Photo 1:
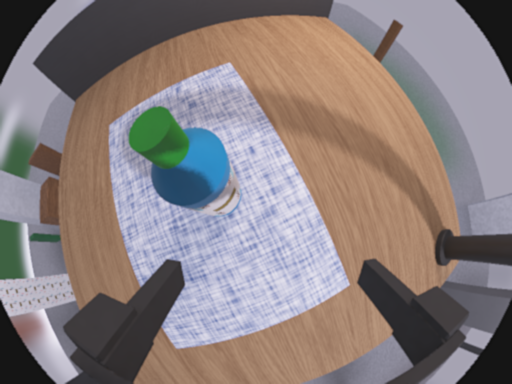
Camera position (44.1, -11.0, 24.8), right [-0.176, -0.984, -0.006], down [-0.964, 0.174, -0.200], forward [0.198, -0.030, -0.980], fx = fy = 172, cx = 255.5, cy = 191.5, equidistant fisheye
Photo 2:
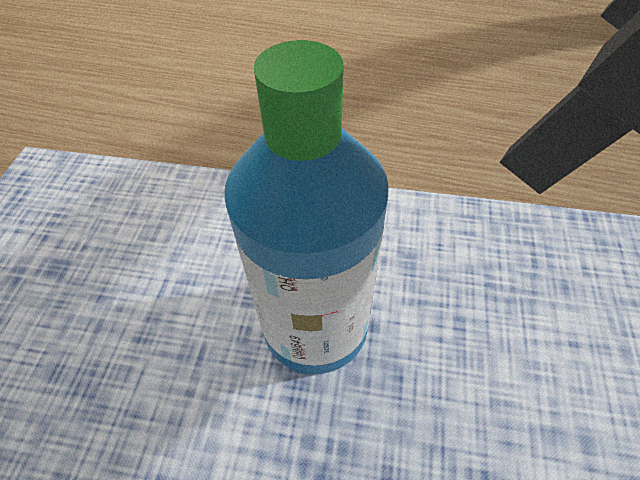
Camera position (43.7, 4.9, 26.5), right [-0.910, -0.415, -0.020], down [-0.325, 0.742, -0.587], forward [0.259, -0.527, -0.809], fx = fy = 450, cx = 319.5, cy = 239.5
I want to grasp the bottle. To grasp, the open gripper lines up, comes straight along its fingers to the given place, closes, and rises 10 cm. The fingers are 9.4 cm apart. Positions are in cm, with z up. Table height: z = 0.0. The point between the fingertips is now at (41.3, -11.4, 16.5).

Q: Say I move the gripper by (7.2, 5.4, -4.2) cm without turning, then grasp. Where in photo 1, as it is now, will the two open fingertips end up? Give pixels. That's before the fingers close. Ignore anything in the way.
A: (141, 180) and (244, 180)

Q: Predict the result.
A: It's held firmly, and lifts cleanly.
